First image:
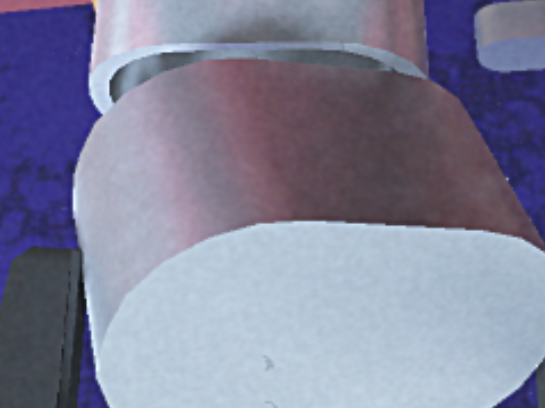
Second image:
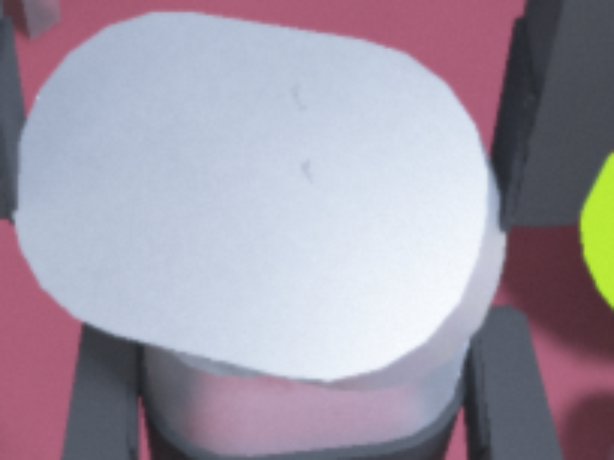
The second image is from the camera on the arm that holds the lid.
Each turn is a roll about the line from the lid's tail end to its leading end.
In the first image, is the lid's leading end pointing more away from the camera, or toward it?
Away
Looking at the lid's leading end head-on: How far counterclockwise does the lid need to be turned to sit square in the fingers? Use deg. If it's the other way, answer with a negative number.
-13
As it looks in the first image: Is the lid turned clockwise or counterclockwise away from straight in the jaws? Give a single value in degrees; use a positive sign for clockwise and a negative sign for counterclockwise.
13
